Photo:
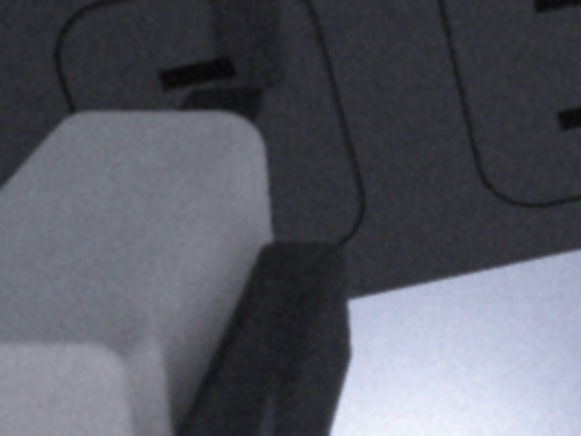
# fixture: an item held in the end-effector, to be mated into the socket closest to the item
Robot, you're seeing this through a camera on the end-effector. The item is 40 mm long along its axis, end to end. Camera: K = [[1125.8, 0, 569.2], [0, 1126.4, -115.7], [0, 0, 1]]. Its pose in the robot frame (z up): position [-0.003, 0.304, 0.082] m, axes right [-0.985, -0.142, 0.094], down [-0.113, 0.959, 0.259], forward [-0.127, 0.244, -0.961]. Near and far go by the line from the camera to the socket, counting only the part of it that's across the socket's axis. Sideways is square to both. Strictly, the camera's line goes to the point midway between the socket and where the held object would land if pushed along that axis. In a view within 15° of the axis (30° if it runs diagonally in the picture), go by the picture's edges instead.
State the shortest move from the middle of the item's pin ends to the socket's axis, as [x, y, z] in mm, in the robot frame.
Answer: [3.0, 0.9, 0.0]

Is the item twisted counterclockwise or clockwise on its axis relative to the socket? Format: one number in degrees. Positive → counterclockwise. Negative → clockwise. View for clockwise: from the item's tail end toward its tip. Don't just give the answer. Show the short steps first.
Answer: Across its tip, its midline runs from (200, 158) to (270, 158)
Matched to the socket, that would run from (201, 163) to (269, 152)
So it's rolled about 10° clockwise
Final answer: -10

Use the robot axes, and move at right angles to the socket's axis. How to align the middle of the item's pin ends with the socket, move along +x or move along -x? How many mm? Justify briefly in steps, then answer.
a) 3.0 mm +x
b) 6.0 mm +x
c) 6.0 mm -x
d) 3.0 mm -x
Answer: Move right ≈ -2.6 mm, along [-0.96, 0.28, 0.00]
Move farther from the camera ≈ 1.7 mm, along [0.28, 0.96, 0.00]
x: -2.6 × -0.96 + 1.7 × 0.28 = 3.0 mm
Final answer: a

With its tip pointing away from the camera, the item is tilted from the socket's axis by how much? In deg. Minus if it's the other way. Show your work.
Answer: If it were straight, the item would be seen about 30° from end-on
It's seen about 33° from end-on
Its tail end leans 33 - 30 = 3° farther from the camera, so its tip points closer to the camera
Final answer: -3

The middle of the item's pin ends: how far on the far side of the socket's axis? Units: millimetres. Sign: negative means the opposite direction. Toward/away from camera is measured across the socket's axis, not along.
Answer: -1.7

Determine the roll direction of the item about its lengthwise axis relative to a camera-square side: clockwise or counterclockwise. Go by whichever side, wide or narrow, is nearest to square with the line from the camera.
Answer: counterclockwise

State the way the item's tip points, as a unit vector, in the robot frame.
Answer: [-0.09, -0.03, -1.00]

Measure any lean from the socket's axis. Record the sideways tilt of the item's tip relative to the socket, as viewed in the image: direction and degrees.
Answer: Right, 5°

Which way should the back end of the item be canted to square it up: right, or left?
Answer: It should be canted right.

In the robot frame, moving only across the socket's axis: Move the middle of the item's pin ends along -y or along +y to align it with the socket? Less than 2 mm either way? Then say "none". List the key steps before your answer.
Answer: Move right ≈ -2.6 mm, along [-0.96, 0.28, 0.00]
Move farther from the camera ≈ 1.7 mm, along [0.28, 0.96, 0.00]
y: -2.6 × 0.28 + 1.7 × 0.96 = 0.9 mm
Final answer: none

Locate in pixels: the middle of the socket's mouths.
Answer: (214, 133)

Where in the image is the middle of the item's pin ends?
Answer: (235, 158)

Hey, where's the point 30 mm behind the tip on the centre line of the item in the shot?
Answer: (104, 392)

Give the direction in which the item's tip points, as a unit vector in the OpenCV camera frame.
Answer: [0.00, -0.28, 0.96]

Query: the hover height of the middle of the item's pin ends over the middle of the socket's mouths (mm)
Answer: 6.0 mm

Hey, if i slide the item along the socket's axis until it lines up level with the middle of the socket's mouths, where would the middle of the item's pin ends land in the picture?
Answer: (247, 127)
